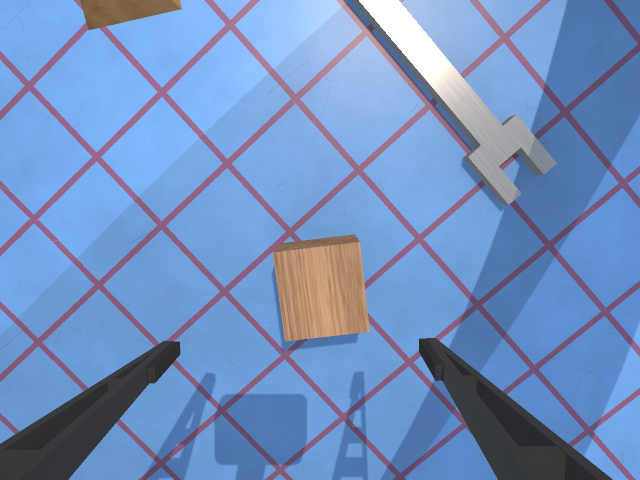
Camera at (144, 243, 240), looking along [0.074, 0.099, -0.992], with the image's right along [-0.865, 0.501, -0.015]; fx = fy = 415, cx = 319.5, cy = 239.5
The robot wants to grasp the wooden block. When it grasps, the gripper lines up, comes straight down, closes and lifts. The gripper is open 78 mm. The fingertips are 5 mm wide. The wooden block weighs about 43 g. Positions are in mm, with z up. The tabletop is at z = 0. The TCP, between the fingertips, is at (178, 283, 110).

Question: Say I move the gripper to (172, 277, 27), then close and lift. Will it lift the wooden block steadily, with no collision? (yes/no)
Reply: yes

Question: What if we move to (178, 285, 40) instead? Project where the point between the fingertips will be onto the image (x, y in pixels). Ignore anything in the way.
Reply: (310, 297)

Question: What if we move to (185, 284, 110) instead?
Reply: (282, 359)

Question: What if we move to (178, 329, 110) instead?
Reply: (367, 461)

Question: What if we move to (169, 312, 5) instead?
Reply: (348, 313)
